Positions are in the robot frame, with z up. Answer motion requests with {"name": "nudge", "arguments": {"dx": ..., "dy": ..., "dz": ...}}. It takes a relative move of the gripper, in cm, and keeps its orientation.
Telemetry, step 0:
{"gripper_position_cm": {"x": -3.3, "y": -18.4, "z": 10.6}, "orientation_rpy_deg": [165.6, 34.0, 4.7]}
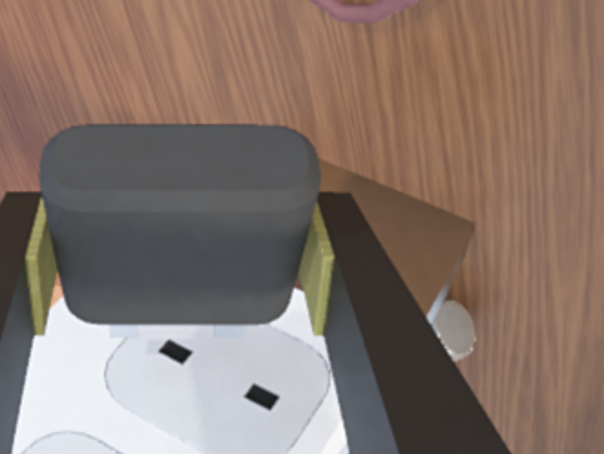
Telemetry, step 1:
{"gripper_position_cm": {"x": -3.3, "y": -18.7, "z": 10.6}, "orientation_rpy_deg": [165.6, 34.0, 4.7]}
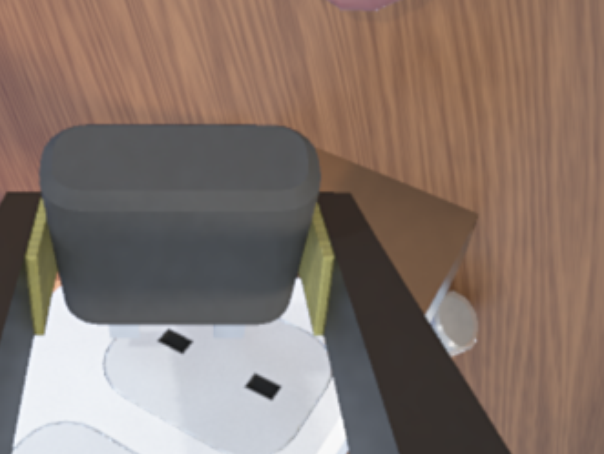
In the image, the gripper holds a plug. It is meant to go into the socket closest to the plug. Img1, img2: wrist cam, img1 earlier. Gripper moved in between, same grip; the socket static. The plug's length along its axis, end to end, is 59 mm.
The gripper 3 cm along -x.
{"name": "nudge", "arguments": {"dx": -3.0, "dy": 0.0, "dz": 0.0}}

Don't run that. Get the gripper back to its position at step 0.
{"name": "nudge", "arguments": {"dx": 0.0, "dy": 0.3, "dz": 0.0}}

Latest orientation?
[165.6, 34.0, 4.7]
